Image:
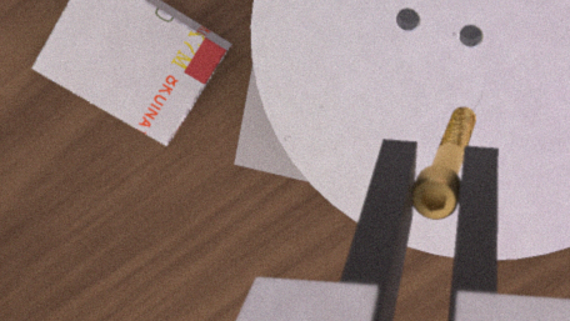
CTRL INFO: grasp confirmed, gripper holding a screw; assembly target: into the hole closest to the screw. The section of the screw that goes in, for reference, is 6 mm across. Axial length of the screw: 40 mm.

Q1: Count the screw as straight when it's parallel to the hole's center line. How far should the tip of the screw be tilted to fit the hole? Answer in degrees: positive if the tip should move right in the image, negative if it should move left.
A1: -6°
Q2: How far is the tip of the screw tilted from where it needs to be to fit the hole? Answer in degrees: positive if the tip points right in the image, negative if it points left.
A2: +6°
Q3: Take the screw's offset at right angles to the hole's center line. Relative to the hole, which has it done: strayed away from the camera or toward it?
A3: away
